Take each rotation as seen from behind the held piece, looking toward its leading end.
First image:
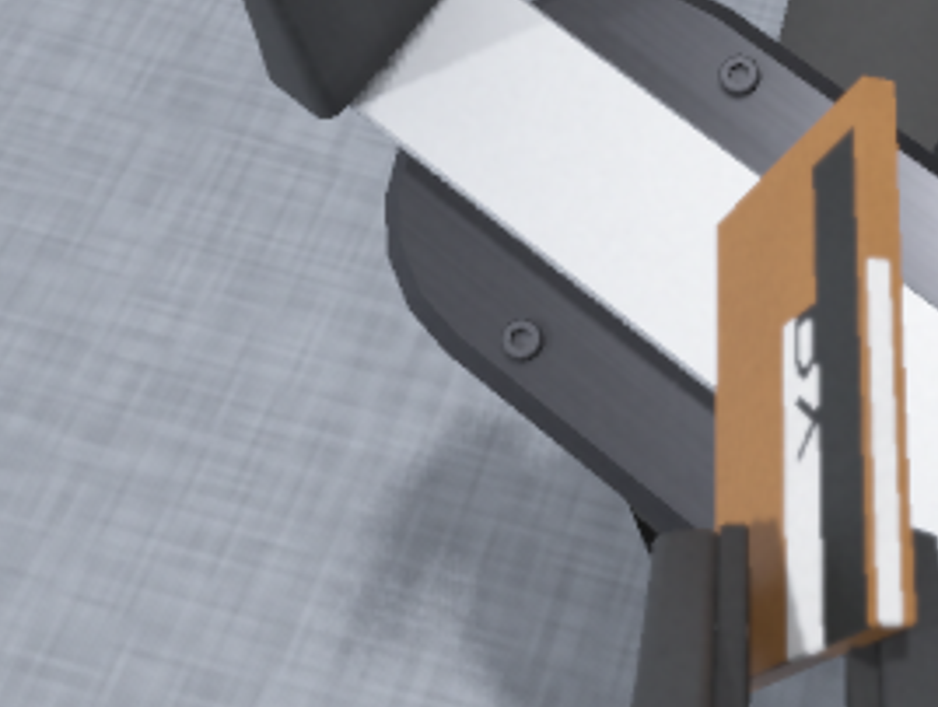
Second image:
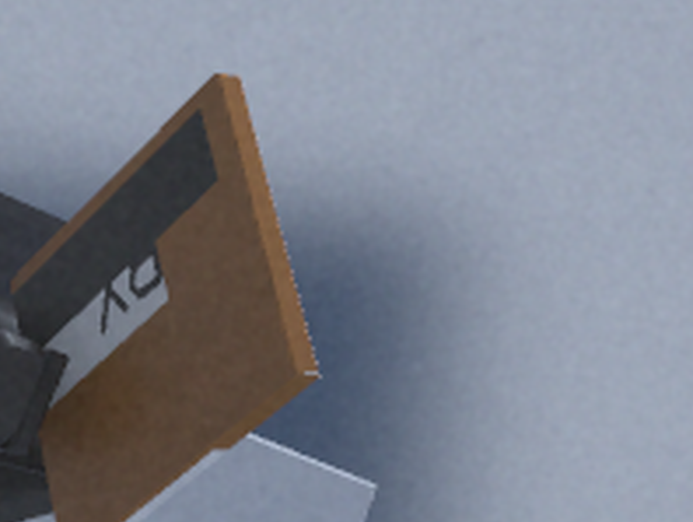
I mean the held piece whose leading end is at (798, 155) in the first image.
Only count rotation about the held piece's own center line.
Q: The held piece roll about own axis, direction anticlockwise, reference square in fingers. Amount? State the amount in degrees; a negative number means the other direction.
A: -23

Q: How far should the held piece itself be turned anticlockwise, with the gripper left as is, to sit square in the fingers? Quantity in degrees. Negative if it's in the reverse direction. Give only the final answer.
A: 23
